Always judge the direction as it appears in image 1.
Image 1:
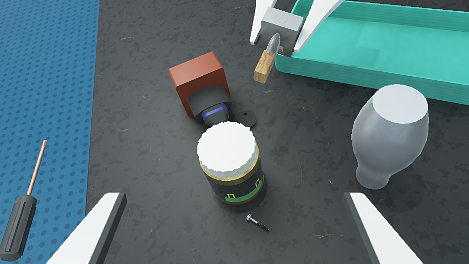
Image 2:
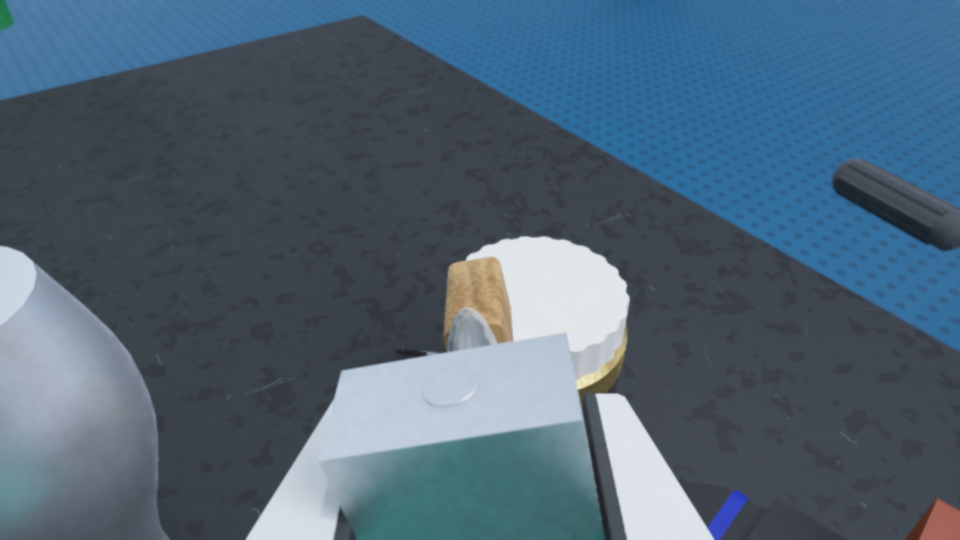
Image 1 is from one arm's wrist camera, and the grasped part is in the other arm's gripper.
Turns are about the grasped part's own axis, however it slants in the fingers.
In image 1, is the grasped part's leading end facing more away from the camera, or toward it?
toward
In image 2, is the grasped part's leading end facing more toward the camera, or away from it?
away
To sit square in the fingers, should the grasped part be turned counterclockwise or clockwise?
counterclockwise
